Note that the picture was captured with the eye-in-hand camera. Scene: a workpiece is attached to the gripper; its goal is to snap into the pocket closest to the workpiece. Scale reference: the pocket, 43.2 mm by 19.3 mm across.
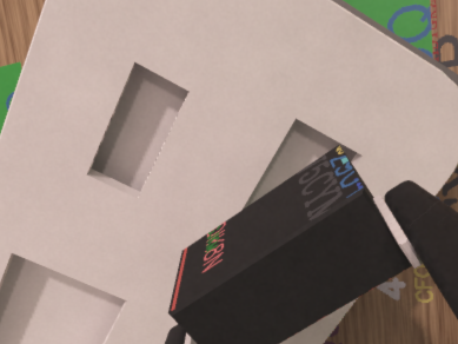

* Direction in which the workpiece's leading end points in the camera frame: [-0.02, -0.47, 0.88]
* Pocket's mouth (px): (284, 209)
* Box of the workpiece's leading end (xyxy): [186, 147, 377, 300]
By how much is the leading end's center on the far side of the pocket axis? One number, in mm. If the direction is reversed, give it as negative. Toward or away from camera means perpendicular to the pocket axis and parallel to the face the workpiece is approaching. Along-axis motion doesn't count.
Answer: -4.4
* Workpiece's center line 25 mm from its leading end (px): (288, 285)
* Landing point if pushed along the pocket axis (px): (274, 195)
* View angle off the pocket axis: 25°
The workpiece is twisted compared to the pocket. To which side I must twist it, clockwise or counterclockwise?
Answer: Counterclockwise
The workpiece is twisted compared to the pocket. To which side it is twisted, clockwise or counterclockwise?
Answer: Clockwise
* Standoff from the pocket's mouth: 19.7 mm
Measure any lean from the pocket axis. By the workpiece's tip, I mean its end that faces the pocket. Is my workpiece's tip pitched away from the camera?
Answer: Yes.
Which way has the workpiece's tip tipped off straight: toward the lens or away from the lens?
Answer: Away from the lens, by 2°.
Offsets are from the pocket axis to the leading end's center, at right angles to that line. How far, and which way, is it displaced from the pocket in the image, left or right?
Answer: 1.9 mm left
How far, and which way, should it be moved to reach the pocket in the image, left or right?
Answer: 1.9 mm right
